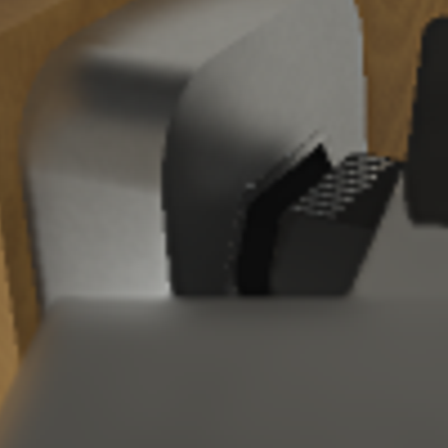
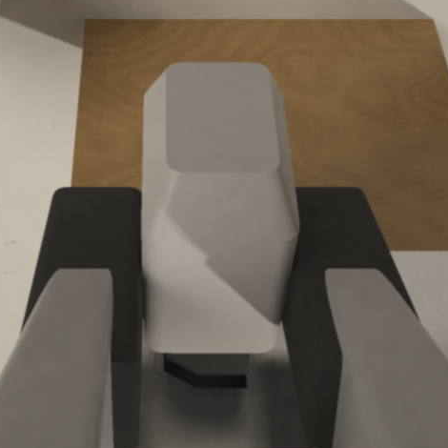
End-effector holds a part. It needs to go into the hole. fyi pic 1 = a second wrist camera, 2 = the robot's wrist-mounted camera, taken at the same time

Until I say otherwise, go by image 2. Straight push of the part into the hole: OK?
Yes. It's lined up and straight, so guide it straight in.
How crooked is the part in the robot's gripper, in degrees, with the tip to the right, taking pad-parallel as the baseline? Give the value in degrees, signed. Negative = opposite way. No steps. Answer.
0
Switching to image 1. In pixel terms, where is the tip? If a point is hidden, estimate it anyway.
(319, 238)
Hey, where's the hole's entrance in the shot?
(289, 233)
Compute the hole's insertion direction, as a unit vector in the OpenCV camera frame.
[-0.93, -0.17, 0.31]
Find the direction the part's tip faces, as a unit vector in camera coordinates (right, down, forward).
[-0.93, -0.17, 0.31]
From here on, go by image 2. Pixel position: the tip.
(204, 321)
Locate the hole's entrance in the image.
(203, 332)
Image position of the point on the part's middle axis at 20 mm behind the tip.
(211, 223)
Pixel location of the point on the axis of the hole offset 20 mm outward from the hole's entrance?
(209, 237)
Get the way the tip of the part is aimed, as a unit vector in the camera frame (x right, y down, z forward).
[-0.01, 0.63, 0.77]
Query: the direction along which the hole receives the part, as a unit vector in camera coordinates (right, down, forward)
[0.00, 0.64, 0.77]
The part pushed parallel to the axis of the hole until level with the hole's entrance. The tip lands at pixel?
(203, 332)
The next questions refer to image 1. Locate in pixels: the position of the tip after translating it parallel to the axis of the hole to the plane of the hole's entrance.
(290, 232)
